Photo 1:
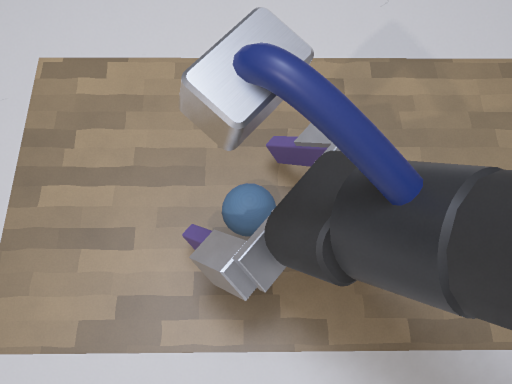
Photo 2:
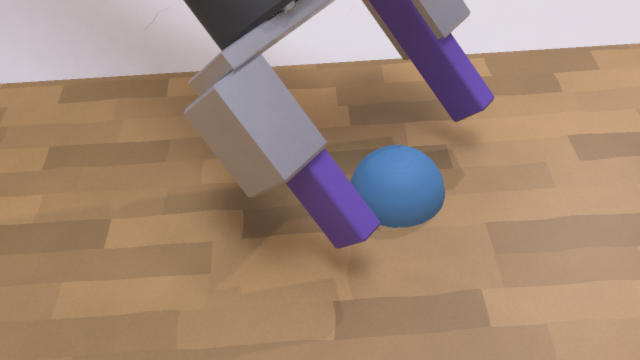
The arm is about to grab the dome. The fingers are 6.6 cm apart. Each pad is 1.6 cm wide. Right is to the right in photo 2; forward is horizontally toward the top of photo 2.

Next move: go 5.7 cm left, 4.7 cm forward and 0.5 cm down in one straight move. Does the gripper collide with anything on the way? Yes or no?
No
